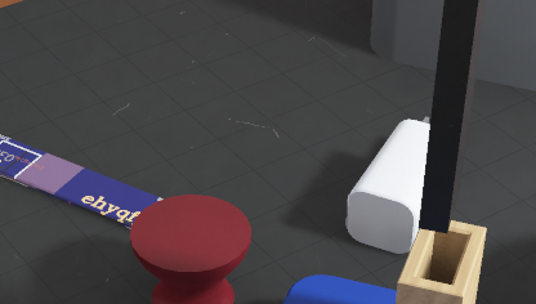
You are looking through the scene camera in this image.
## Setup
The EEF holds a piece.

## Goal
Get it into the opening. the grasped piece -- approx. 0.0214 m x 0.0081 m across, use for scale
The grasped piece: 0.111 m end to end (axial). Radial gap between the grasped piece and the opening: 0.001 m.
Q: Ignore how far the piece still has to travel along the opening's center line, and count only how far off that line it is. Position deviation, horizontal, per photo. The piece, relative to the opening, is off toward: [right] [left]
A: Left

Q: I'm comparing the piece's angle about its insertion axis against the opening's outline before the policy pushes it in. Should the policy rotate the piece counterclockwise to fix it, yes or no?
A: No.

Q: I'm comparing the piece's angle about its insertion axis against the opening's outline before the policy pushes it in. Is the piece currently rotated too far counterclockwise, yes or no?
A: Yes.
